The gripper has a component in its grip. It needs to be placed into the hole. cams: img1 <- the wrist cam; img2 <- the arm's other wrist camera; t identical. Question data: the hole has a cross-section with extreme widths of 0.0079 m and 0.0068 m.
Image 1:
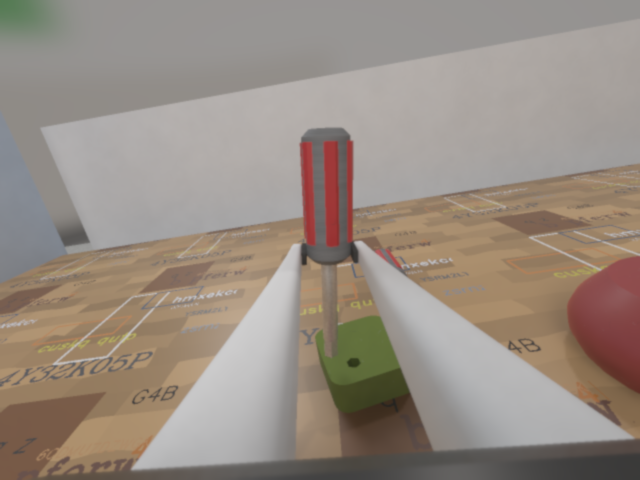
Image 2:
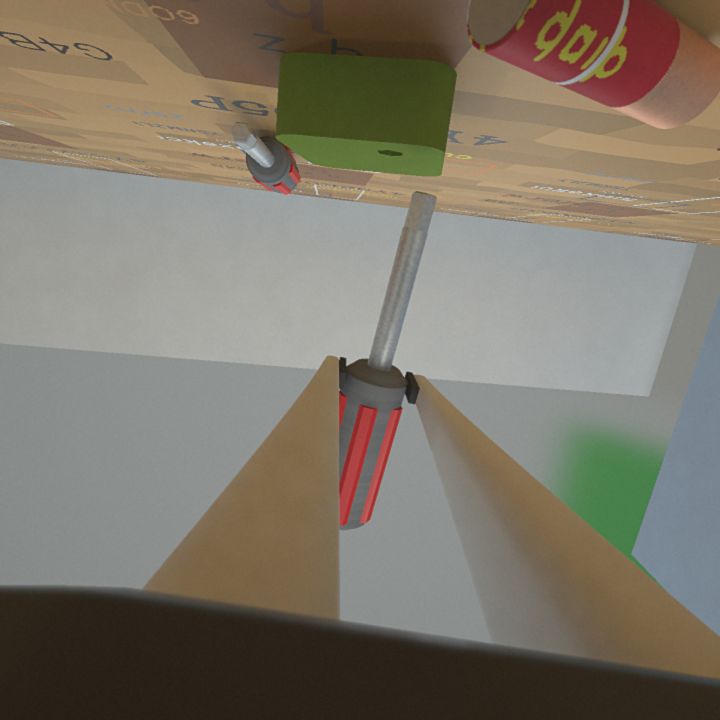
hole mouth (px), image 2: [390, 153]
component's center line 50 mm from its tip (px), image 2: [380, 359]
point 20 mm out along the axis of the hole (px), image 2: [381, 228]
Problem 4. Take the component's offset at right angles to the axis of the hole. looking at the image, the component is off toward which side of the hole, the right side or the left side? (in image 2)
the right side
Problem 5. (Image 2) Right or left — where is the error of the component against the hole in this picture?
Right
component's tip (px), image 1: [331, 353]
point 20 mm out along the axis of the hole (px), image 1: [348, 331]
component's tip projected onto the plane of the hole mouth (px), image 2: [430, 156]
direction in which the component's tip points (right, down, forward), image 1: [0.03, 0.95, 0.30]
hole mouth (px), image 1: [353, 362]
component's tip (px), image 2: [425, 193]
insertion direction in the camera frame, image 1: [0.16, 0.93, 0.32]
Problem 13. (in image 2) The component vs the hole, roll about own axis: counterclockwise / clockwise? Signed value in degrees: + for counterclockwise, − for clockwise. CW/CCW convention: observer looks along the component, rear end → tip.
-11.3
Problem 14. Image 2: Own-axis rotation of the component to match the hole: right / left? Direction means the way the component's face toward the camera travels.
left
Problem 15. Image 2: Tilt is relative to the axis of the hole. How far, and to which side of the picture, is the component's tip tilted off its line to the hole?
7.4° to the right
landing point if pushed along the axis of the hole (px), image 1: [333, 368]
